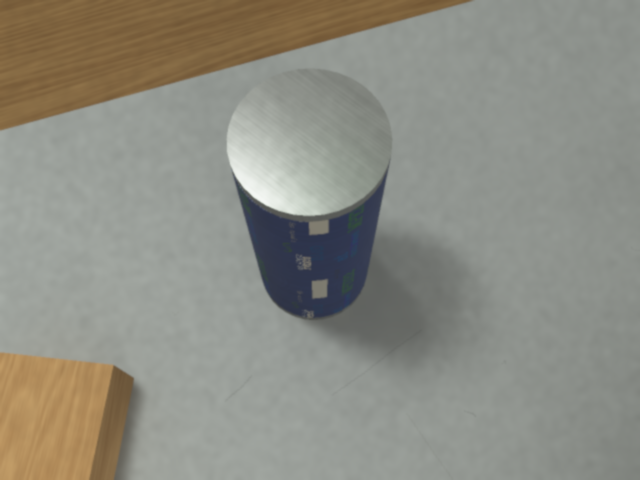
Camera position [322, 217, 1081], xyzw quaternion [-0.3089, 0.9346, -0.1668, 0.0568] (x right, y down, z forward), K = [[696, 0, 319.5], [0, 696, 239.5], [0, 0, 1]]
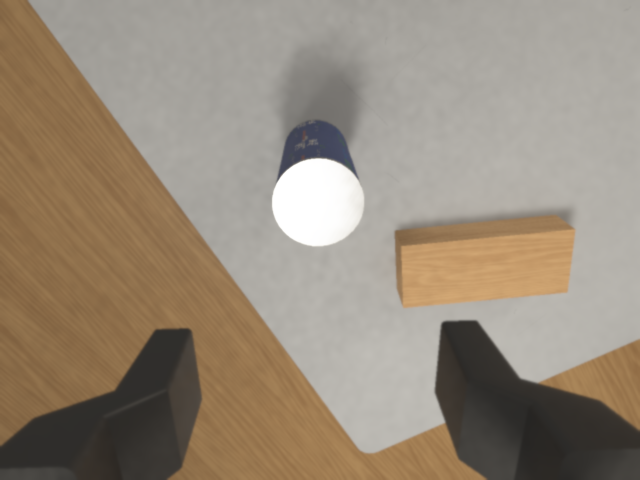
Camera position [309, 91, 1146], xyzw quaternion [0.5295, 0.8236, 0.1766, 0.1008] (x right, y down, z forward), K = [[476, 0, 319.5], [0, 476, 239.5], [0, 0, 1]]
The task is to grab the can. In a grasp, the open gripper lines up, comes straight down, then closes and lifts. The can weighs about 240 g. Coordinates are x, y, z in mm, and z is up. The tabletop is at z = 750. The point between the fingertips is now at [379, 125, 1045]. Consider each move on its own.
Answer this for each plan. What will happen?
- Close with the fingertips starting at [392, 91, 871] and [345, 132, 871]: It slips out as the fingers close.
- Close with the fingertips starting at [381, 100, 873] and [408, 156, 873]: It's held firmly, and lifts cleanly.
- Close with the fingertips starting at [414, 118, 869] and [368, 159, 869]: It's held firmly, and lifts cleanly.
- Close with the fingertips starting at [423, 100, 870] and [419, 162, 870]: It slips out as the fingers close.
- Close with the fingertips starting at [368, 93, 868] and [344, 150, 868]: It slips out as the fingers close.
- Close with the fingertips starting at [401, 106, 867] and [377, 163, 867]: It's held firmly, and lifts cleanly.
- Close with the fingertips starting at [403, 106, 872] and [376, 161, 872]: It's held firmly, and lifts cleanly.
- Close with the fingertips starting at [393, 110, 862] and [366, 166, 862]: A finger hits the can on the way in.
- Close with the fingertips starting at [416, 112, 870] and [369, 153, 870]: It's held firmly, and lifts cleanly.
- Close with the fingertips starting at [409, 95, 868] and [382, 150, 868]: A finger hits the can on the way in.
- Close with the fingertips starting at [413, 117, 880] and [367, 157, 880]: It's held firmly, and lifts cleanly.
